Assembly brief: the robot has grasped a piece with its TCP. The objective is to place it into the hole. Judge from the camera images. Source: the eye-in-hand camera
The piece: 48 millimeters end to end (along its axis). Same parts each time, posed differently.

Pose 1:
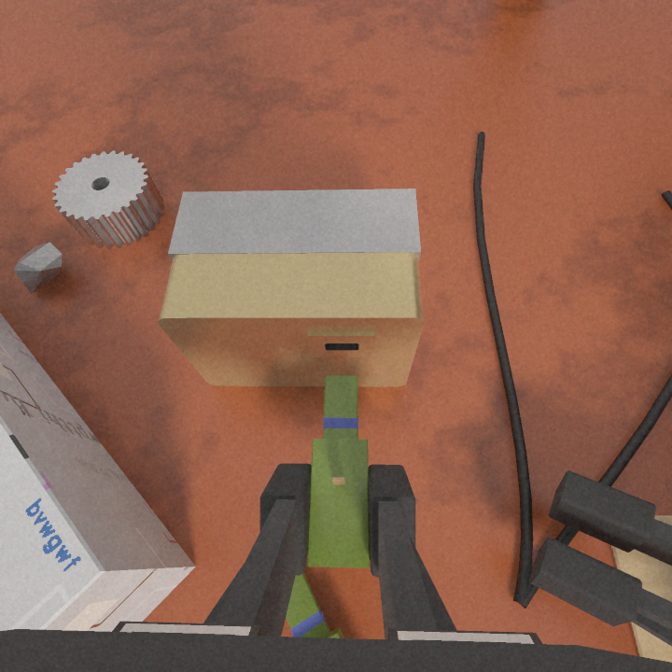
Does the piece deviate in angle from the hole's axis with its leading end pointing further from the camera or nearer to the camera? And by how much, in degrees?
0°

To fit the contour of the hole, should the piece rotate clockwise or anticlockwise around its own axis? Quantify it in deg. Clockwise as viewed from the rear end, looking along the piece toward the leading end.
0°

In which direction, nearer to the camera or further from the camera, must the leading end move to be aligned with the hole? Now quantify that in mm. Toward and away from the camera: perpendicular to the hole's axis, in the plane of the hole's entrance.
0.0 mm

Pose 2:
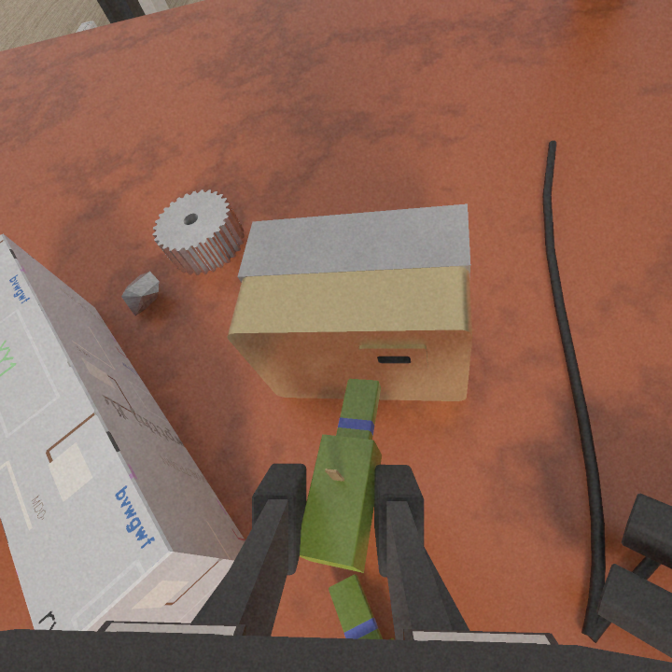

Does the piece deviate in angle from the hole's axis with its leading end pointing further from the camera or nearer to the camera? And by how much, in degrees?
3° further

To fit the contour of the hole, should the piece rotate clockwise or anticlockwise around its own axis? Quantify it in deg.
3° clockwise

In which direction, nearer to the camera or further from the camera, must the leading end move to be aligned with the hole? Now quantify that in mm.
3.8 mm further
